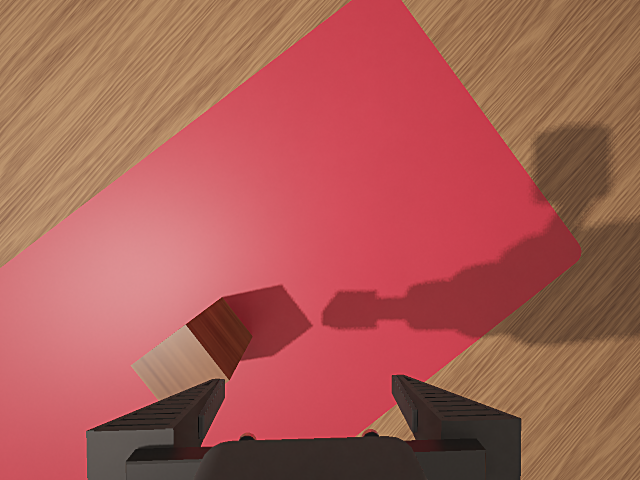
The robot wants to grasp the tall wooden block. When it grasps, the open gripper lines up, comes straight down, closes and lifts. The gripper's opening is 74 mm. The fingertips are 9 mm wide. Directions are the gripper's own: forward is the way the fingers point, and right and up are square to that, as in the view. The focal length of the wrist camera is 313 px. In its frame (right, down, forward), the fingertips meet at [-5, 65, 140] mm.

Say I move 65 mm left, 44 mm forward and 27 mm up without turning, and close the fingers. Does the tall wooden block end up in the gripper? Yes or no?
No

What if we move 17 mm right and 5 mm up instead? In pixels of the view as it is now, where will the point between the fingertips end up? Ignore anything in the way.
[347, 373]

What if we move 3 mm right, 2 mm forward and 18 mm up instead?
[315, 343]

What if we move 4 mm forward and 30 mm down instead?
[309, 445]
